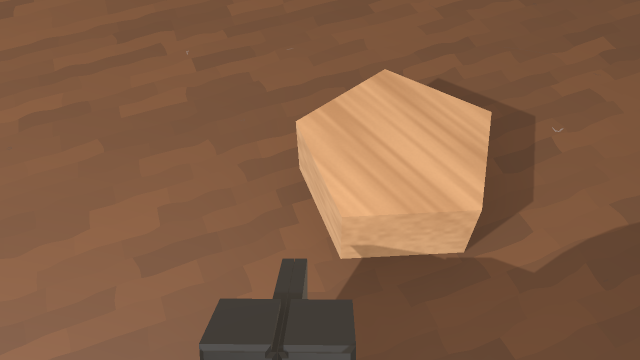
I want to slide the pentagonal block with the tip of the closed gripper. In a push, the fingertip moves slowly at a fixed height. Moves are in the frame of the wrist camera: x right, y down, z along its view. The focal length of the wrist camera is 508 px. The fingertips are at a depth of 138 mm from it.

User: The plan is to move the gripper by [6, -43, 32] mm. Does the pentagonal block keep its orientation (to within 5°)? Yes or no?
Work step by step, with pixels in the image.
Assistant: The push goes from [295, 293] to [318, 143].
In the image, it goes mostly up.
The center of mass is at [394, 165]. Projected to the push's height, it's at [396, 153].
The push's line passes left of the center of mass.
Pushing up, left of the center of mass, turns it clockwise.
Answer: No
